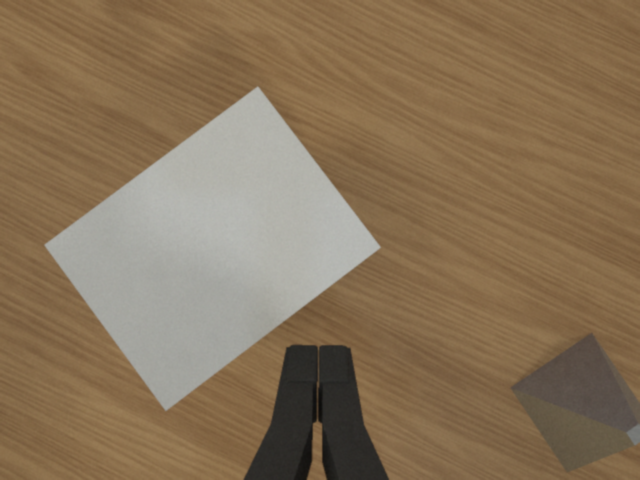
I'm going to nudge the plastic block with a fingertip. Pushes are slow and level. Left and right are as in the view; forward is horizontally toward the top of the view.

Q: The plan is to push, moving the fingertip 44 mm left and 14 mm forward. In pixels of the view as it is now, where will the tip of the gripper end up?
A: (189, 324)

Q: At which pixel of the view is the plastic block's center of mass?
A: (241, 248)

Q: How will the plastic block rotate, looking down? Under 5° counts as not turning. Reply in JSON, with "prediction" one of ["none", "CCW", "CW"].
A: {"prediction": "CW"}

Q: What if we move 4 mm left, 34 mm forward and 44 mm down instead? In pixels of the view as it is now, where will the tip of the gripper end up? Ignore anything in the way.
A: (310, 262)

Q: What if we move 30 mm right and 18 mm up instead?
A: (422, 384)

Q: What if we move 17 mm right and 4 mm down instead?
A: (365, 362)

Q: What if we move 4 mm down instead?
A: (318, 363)

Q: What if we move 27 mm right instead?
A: (398, 366)

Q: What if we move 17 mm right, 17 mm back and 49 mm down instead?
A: (355, 373)

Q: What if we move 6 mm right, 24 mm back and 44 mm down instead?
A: (332, 393)
